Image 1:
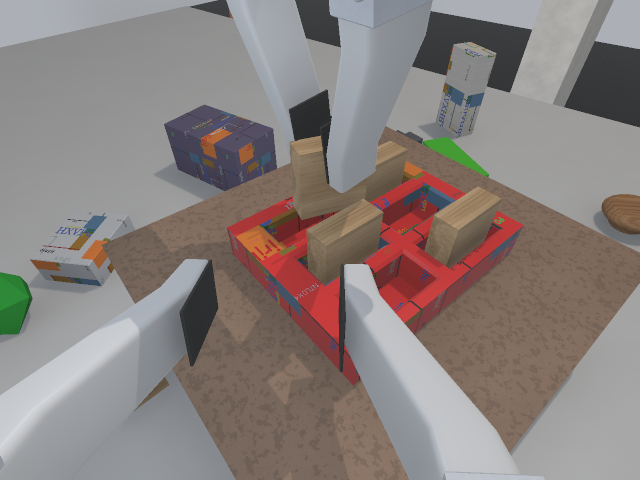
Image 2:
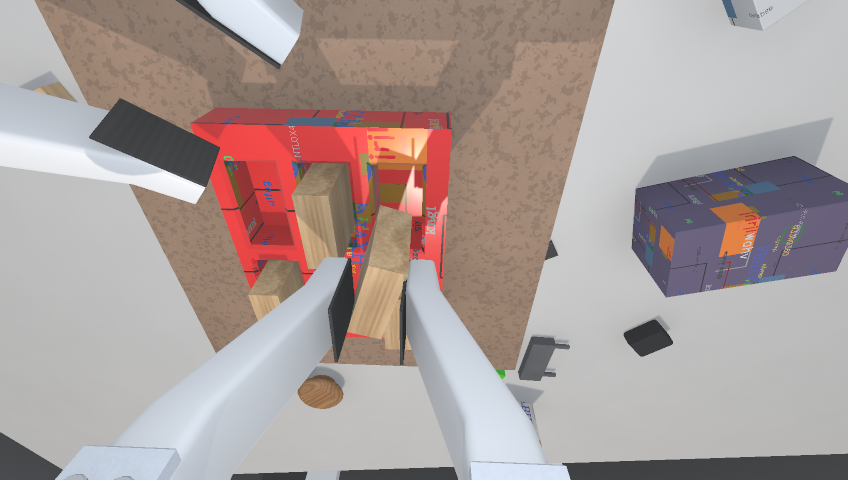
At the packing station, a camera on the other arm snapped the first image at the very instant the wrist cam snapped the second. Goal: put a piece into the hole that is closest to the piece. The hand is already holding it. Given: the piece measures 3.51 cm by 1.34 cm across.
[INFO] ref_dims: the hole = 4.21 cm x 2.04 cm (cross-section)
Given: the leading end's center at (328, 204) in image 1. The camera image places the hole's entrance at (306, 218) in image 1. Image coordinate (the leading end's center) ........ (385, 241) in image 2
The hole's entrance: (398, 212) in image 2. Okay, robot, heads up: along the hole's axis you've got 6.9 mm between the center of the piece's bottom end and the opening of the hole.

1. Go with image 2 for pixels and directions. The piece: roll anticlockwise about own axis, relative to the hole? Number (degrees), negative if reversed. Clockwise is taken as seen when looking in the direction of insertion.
-18
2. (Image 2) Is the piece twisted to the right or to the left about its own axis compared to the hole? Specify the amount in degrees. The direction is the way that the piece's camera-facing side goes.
right, 18°
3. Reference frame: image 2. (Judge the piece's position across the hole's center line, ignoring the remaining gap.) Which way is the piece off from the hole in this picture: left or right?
left
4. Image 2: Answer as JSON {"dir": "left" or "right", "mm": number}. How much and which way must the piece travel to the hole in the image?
{"dir": "right", "mm": 3}
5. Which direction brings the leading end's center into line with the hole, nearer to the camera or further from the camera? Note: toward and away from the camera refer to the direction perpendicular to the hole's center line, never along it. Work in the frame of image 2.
nearer
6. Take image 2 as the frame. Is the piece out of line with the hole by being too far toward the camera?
No
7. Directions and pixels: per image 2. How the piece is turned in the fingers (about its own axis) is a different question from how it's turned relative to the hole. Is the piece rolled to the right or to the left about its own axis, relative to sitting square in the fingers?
right
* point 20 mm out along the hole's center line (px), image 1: (305, 187)
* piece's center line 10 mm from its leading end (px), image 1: (329, 189)
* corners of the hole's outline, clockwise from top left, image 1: (262, 225), (324, 194), (348, 211), (285, 246)
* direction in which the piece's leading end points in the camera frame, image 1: [0.00, 0.74, 0.68]
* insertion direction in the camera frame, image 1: [0.00, 0.72, 0.70]
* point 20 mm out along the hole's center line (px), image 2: (393, 239)
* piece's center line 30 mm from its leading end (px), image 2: (377, 292)
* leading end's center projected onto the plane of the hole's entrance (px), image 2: (386, 232)
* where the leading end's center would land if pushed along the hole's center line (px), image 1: (328, 214)
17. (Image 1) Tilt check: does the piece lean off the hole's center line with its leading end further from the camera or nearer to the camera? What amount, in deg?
nearer, 2°
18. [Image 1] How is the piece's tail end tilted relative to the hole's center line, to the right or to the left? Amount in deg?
0°
